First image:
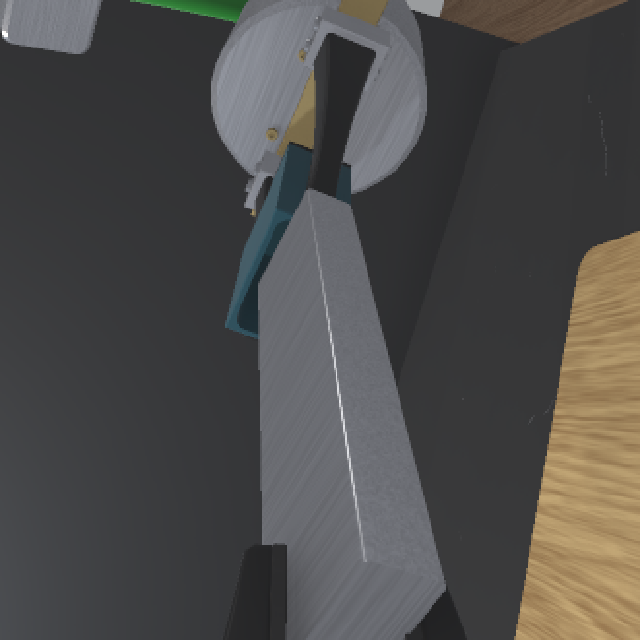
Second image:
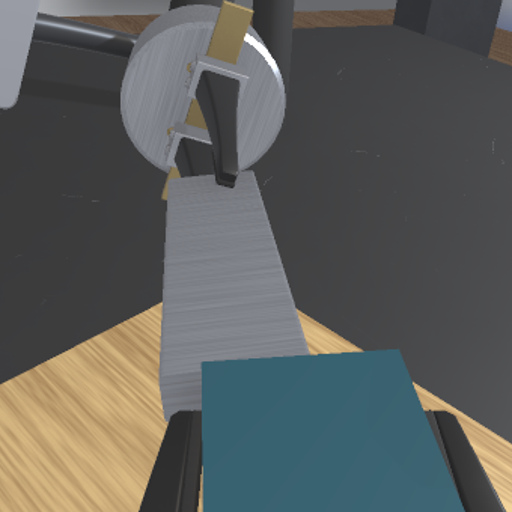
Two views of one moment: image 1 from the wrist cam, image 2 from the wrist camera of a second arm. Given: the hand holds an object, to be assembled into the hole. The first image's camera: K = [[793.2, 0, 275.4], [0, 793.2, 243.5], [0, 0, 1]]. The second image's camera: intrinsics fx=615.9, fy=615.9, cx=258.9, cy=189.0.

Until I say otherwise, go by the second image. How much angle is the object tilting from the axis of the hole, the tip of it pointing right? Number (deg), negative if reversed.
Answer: 2

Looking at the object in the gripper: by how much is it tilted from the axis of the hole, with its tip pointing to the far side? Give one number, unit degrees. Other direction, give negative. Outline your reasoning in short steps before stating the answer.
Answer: Tip at [238, 390]
50 mm back along its center line: [222, 266]
If it were straight, that would be at [226, 248]
The difference has a component of 16.4 px to the far side
At about 3.04 px/mm, that's 16.4 / 3.04 = 5.4 mm
Its rear end leans asin(5.4 / 50) = 6° that way, so its tip points to the near side
Final answer: -6

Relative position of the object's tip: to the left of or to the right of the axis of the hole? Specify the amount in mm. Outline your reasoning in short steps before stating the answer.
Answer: Tip at [238, 390], hole at [299, 390]
Gap along the axis ≈ 1.2 mm
Pushed straight in, it lands at [238, 395]
Its miss has a component of 61.0 px left
Scale that way ≈ 5.07 px/mm
Offset = 61.0 / 5.07 = 12.0 mm
Final answer: Left, 12.0 mm

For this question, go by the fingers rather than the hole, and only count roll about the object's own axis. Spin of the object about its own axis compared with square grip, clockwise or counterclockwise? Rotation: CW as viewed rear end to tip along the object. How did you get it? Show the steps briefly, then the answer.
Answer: Across its tip, its midline runs from [161, 400] to [313, 380]
Square in the fingers, that would run from [163, 375] to [308, 404]
So it's rolled about 23° clockwise
Final answer: Clockwise

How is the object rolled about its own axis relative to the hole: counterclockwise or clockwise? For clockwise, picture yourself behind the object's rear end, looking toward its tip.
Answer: Clockwise
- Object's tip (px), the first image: [303, 247]
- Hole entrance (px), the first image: [285, 284]
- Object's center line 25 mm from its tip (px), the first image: [310, 304]
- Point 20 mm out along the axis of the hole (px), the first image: [278, 328]
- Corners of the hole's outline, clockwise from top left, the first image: [280, 216], [341, 240], [289, 346], [232, 324]
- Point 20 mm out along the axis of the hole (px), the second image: [286, 322]
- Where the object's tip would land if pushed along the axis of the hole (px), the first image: [303, 245]
